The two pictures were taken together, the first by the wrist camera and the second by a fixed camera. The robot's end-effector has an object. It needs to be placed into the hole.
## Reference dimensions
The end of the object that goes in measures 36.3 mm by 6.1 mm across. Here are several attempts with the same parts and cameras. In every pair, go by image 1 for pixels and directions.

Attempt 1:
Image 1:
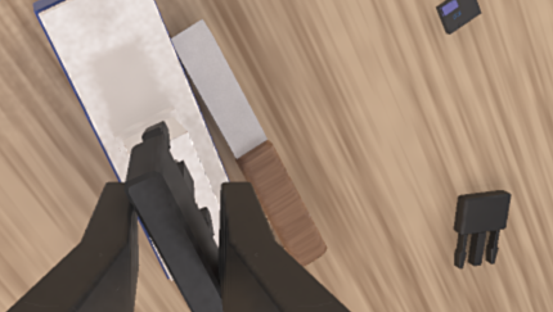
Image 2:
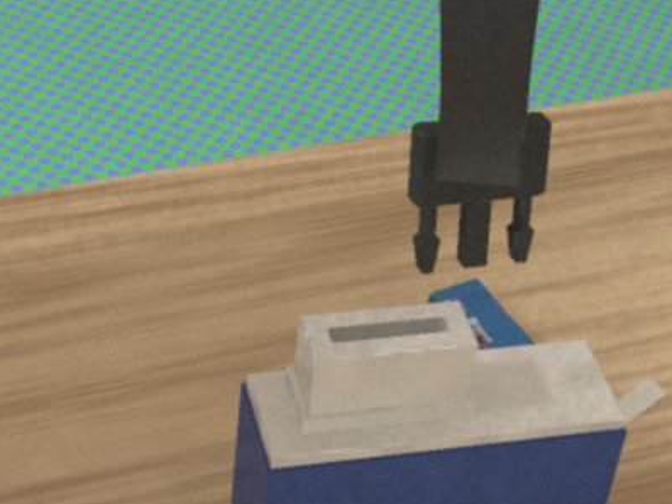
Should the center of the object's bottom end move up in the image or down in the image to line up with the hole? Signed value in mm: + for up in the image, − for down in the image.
-20.5
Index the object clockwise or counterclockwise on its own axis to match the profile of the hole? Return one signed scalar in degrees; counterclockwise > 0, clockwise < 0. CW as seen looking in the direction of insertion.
-2
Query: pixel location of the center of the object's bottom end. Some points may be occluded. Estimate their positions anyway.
(179, 173)
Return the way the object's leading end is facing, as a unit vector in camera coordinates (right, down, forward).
[0.00, -0.44, 0.90]

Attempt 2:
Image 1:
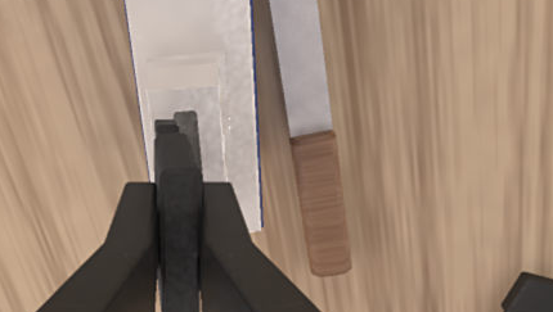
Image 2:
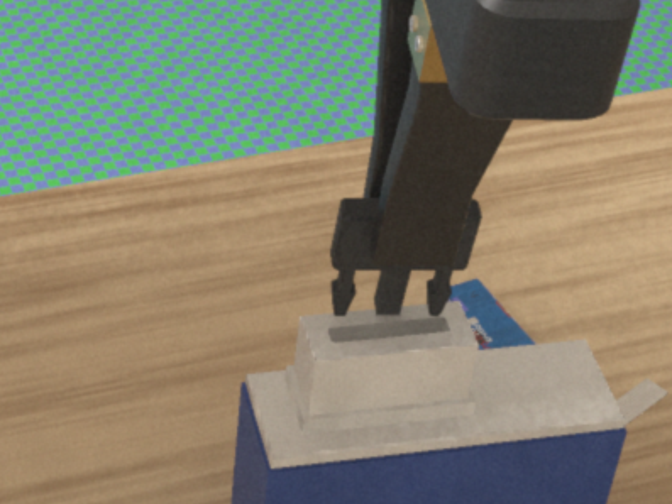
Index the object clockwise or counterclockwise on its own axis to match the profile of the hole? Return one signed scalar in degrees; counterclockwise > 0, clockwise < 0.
6
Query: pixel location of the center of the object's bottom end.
(165, 173)
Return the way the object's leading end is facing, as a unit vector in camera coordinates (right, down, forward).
[-0.10, -0.44, 0.89]

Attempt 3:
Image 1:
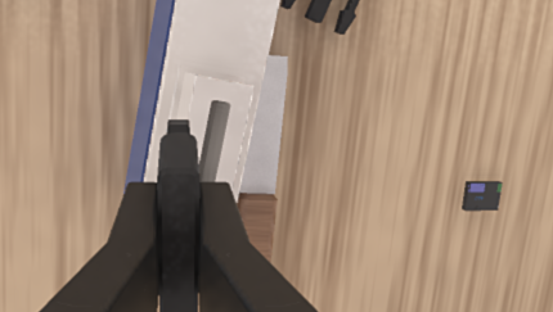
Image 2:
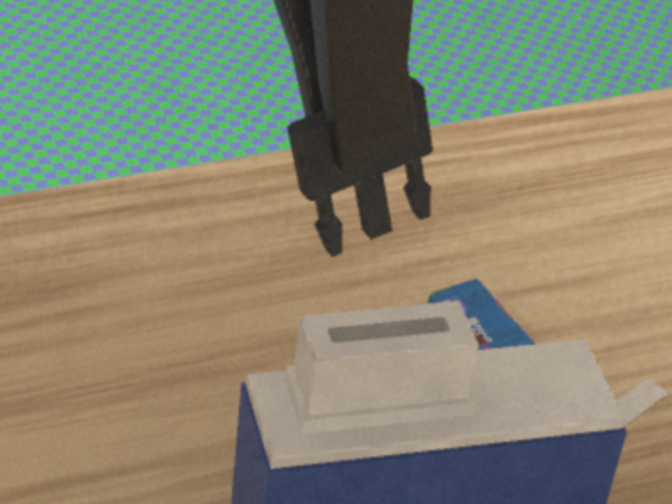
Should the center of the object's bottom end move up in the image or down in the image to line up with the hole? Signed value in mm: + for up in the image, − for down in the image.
0.2
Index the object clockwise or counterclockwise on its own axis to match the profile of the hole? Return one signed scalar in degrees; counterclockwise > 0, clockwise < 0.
-11
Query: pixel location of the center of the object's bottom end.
(178, 173)
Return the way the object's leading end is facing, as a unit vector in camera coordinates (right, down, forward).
[0.00, -0.44, 0.90]
